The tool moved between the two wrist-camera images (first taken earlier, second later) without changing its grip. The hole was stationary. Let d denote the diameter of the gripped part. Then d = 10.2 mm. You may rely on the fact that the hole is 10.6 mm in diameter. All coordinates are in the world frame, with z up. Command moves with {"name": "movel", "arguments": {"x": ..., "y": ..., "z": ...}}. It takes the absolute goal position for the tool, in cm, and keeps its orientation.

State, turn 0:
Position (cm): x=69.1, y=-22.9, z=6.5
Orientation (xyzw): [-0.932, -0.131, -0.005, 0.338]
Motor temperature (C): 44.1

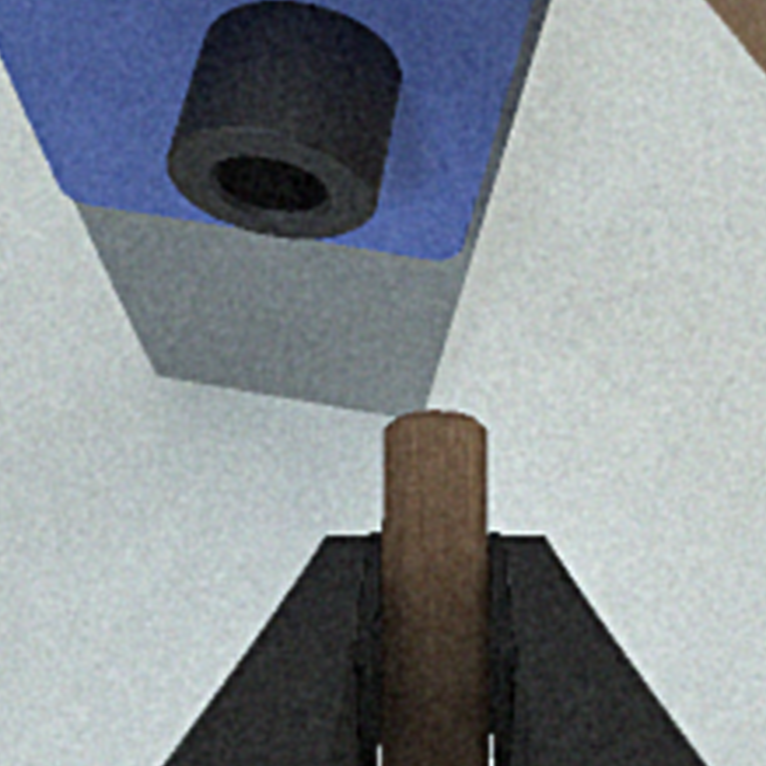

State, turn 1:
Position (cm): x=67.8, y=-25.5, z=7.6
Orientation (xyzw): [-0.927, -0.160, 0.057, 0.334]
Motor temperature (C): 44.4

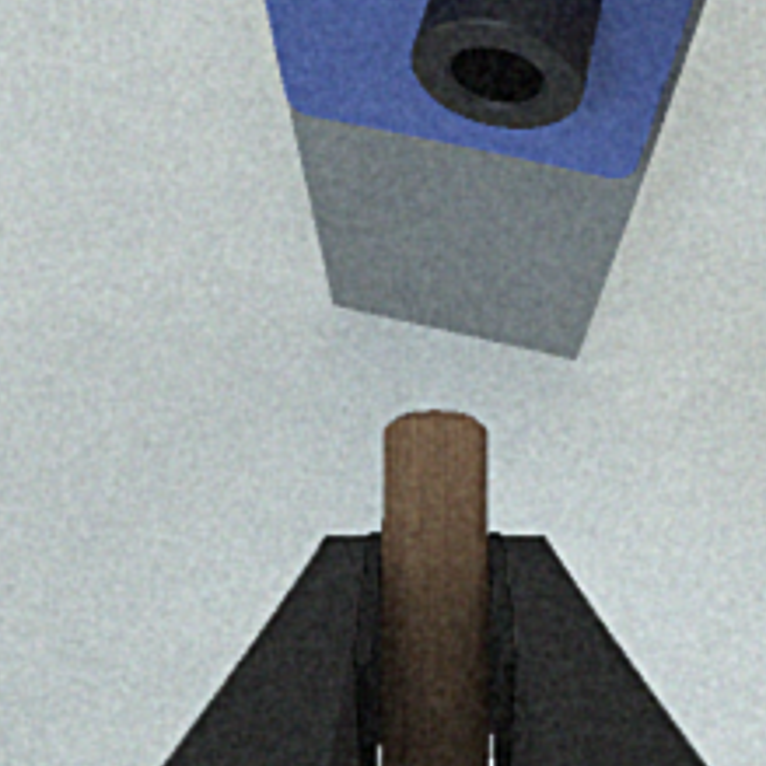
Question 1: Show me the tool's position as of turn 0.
x=69.1, y=-22.9, z=6.5

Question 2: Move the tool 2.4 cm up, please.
{"name": "movel", "arguments": {"x": 67.8, "y": -25.5, "z": 10.0}}
